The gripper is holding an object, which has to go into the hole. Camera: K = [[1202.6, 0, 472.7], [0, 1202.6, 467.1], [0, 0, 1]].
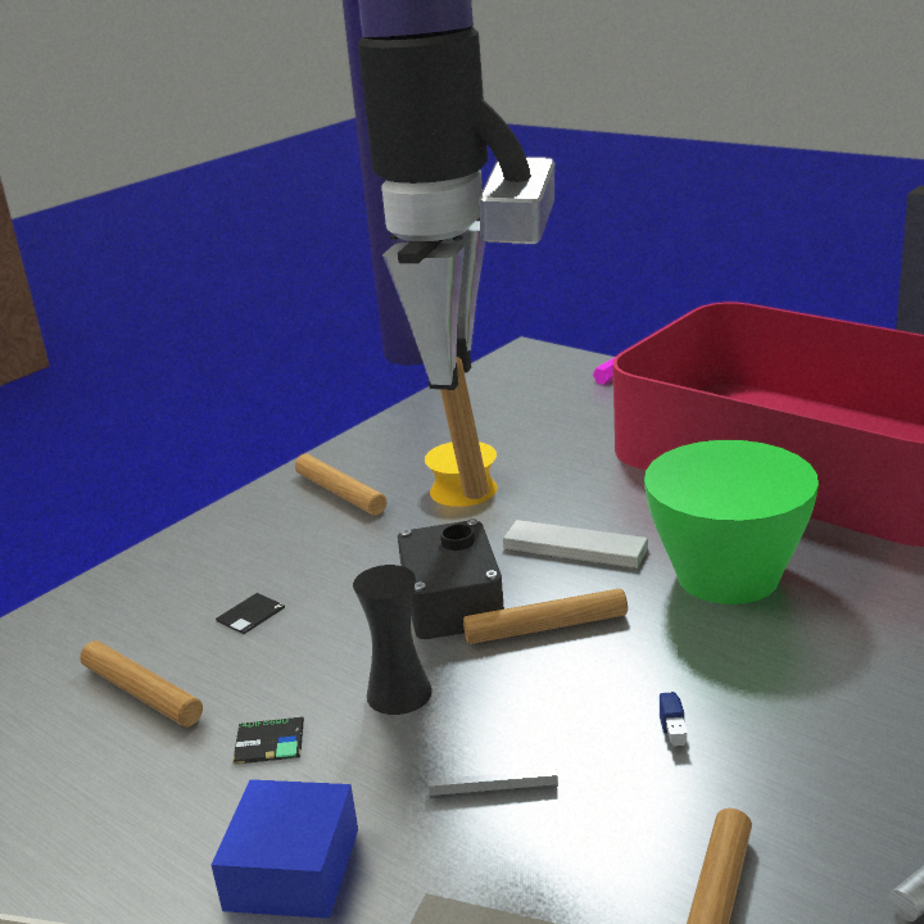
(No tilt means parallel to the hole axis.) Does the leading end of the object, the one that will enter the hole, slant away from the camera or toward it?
away
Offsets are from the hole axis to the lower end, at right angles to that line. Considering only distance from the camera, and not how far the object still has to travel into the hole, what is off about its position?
It is too far from the camera
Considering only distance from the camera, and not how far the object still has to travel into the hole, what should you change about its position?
Move it closer to the camera
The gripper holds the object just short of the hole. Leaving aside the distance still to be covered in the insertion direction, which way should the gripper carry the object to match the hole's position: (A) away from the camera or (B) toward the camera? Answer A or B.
B
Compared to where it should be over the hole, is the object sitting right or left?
right
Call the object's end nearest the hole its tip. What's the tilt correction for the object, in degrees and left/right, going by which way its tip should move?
6° left
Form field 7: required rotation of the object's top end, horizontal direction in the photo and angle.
Right, 6°
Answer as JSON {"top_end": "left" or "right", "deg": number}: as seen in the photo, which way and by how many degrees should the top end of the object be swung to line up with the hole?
{"top_end": "right", "deg": 6}
